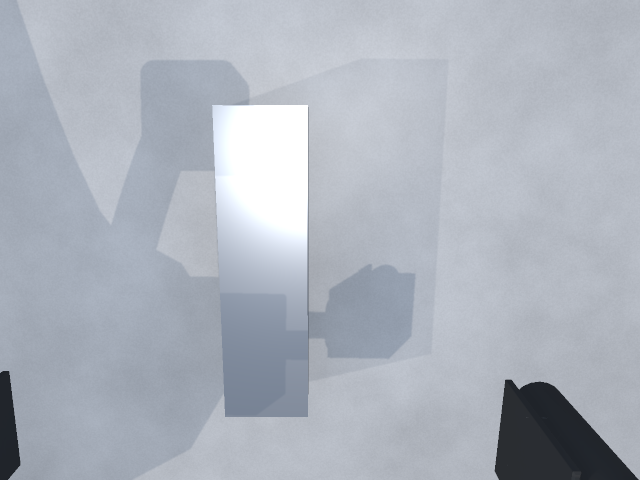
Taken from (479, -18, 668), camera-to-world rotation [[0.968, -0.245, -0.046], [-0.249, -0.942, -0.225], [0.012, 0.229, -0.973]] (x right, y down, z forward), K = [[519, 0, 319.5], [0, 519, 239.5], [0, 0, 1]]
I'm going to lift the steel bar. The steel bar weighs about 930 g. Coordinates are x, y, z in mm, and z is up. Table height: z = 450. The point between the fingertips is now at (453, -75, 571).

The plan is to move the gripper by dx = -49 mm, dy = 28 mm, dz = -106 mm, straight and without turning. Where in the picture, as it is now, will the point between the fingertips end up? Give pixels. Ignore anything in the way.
(150, 238)

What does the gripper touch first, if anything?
The steel bar

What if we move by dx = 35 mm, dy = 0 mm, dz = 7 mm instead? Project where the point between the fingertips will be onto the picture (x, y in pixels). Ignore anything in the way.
(430, 402)

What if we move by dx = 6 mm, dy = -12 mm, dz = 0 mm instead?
(300, 465)

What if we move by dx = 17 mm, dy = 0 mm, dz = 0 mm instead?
(336, 403)
